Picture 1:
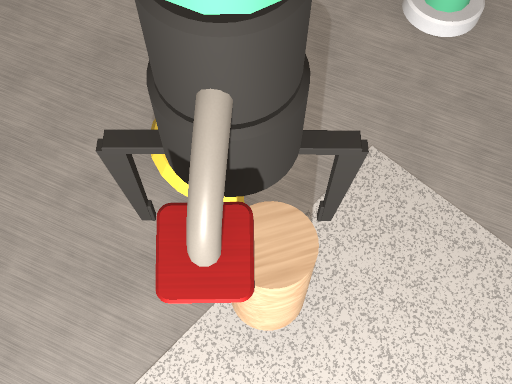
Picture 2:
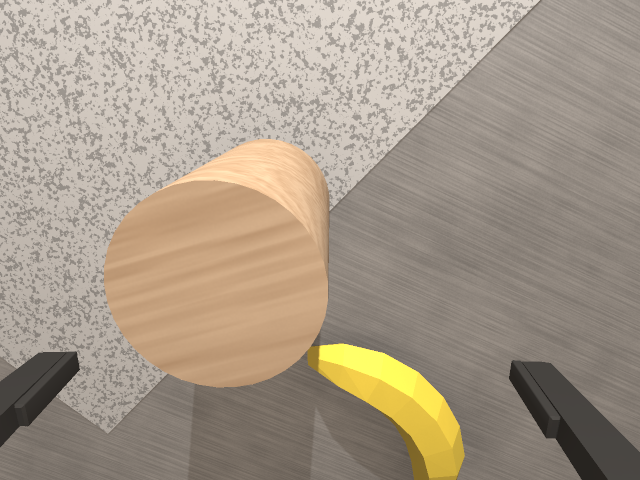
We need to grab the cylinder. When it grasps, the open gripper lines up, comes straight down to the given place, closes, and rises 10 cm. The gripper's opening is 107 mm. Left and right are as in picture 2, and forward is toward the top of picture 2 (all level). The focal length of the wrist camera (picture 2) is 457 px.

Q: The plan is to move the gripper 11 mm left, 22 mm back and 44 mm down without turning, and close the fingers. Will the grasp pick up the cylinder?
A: No.

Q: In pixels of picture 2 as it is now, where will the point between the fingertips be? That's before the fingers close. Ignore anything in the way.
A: (272, 348)

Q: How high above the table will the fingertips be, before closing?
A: 96 mm

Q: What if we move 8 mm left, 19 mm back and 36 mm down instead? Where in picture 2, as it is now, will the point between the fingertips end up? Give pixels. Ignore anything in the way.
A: (279, 352)

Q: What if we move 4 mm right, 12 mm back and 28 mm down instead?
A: (314, 347)

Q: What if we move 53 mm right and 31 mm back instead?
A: (492, 468)

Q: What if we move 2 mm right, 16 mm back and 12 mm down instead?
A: (304, 391)

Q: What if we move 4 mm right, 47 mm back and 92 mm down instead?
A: (319, 340)

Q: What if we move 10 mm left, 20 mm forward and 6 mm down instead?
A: (253, 279)
